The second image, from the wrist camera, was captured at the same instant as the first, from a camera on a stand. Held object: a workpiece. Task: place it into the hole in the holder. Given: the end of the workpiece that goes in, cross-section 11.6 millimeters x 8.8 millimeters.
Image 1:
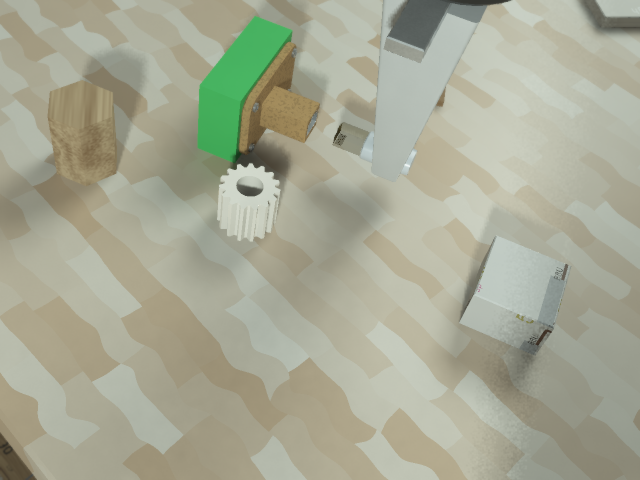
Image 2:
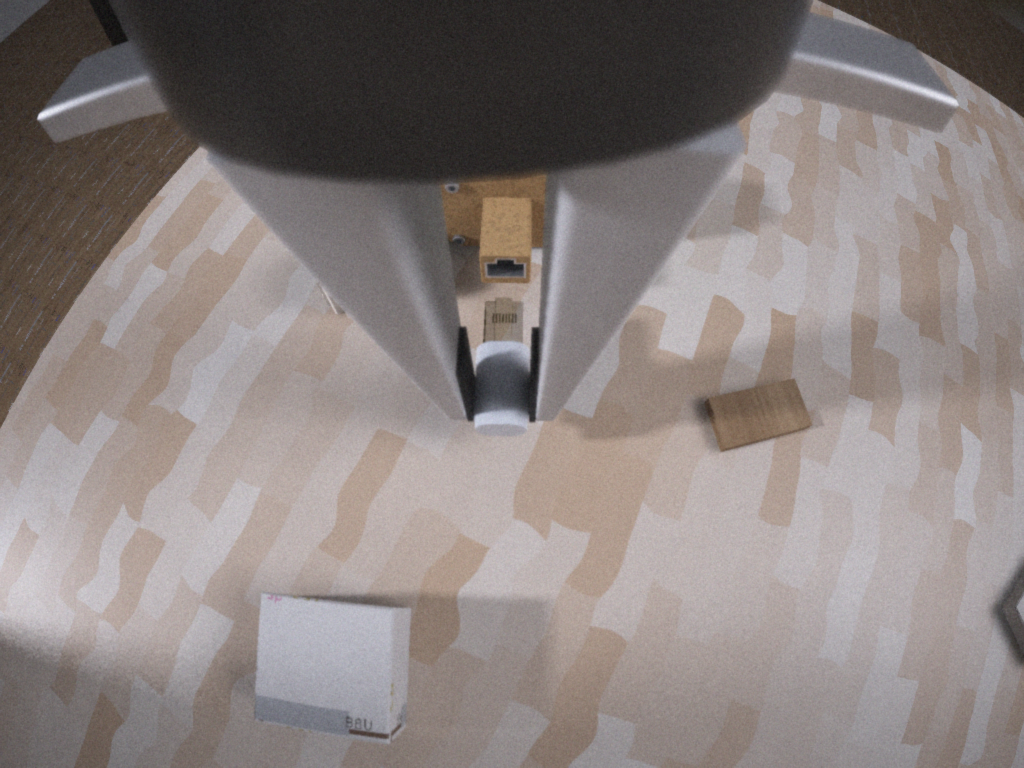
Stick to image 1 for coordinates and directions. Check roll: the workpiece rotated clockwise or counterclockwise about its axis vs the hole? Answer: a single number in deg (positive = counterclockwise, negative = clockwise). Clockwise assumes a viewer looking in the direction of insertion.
1
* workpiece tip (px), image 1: (337, 133)
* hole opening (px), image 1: (312, 123)
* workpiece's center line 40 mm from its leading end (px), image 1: (411, 162)
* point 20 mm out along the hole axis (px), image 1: (348, 137)
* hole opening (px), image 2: (505, 270)
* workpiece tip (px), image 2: (504, 306)
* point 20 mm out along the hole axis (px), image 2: (503, 323)
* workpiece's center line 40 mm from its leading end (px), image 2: (500, 429)
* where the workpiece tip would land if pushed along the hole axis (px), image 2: (505, 270)
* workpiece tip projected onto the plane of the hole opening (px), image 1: (312, 123)
